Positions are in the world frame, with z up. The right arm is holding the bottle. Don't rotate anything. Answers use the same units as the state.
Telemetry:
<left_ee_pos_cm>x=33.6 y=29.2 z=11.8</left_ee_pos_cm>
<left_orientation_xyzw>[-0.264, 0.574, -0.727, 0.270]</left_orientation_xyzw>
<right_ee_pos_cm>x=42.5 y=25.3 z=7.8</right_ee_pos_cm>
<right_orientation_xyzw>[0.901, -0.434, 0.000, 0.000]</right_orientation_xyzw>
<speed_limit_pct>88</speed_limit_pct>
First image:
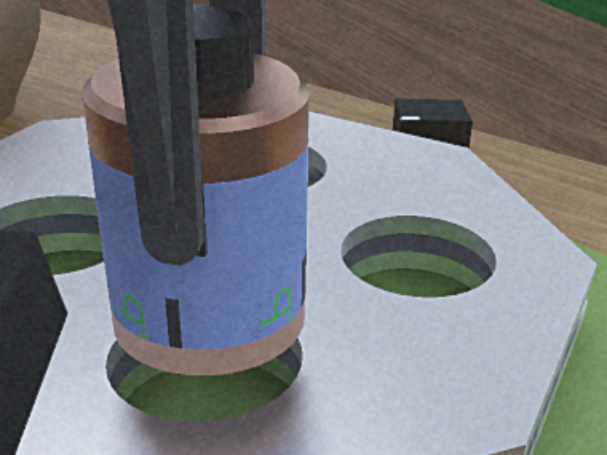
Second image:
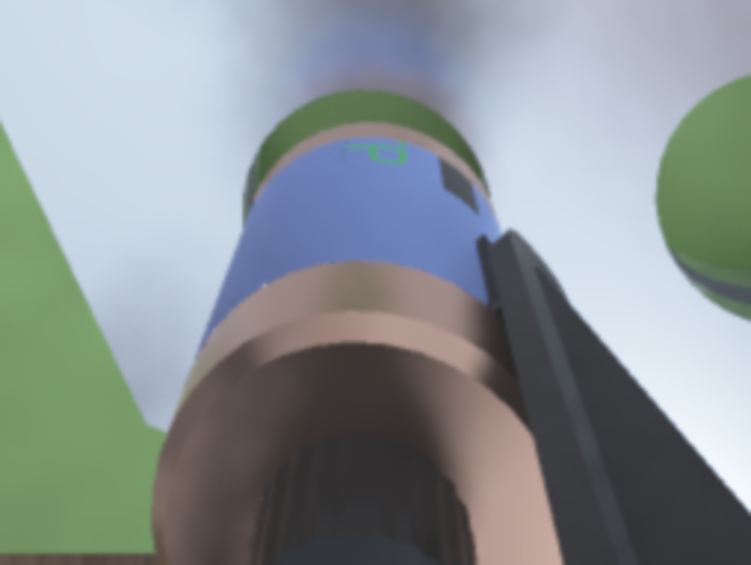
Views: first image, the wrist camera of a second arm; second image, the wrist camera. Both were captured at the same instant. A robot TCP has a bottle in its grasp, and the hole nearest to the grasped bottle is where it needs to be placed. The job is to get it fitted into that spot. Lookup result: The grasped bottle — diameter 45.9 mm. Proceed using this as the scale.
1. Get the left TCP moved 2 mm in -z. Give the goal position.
x=33.6 y=29.2 z=11.6
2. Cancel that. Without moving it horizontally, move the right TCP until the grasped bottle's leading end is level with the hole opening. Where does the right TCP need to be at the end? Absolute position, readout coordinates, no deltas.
x=42.5 y=25.3 z=6.8
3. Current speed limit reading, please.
88%
